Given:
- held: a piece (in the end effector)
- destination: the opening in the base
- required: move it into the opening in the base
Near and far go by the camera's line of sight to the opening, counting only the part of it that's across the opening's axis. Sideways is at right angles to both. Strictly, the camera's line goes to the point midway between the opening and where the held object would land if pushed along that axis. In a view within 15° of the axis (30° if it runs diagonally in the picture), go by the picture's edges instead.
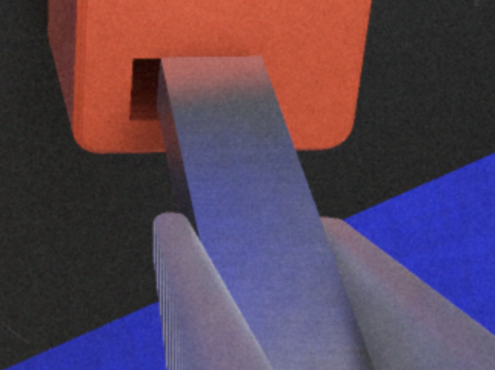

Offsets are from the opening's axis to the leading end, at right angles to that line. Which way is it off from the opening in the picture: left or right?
Right

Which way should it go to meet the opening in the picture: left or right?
Left

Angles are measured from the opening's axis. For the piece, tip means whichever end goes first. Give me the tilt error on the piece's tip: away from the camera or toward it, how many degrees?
Toward the camera, 11.8°

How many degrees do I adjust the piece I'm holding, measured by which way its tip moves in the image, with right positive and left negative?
-10.8°

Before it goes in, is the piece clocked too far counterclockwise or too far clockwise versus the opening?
counterclockwise

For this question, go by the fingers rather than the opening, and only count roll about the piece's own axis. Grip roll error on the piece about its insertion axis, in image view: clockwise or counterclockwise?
counterclockwise

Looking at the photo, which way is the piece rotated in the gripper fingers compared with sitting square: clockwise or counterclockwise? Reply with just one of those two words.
counterclockwise

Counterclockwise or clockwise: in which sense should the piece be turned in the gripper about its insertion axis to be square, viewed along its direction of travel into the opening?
Clockwise
